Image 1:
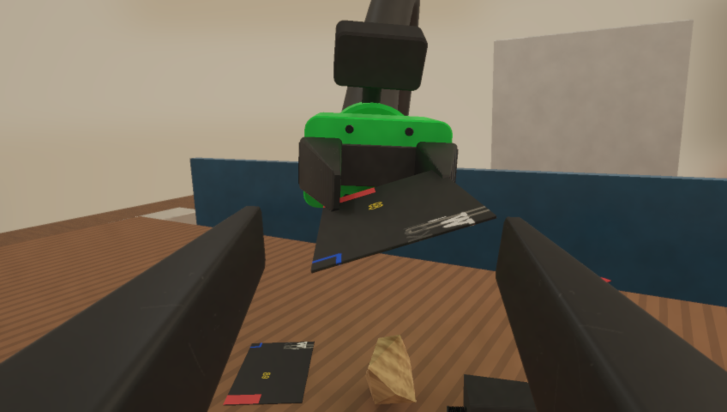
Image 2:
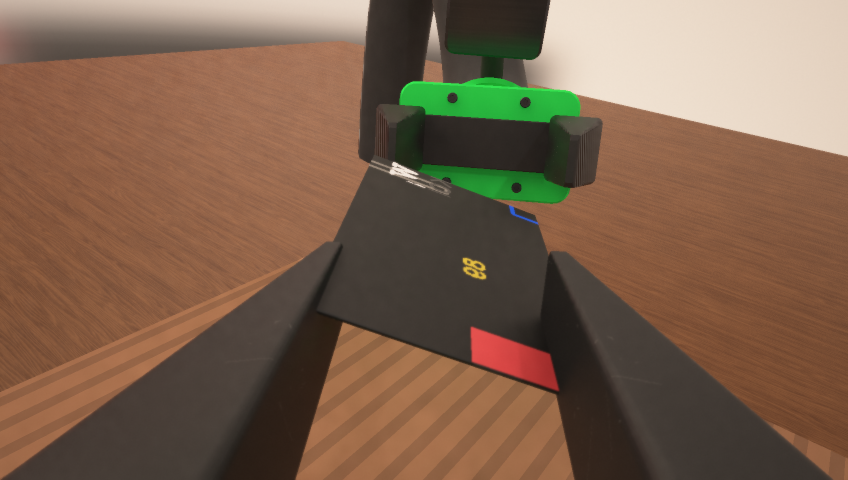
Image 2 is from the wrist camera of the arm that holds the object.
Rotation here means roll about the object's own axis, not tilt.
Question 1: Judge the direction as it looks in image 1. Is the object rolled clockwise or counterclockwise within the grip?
counterclockwise
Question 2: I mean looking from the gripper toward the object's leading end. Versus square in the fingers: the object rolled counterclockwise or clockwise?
clockwise
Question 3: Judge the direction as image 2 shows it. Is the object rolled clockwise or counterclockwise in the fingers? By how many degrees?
19 degrees clockwise
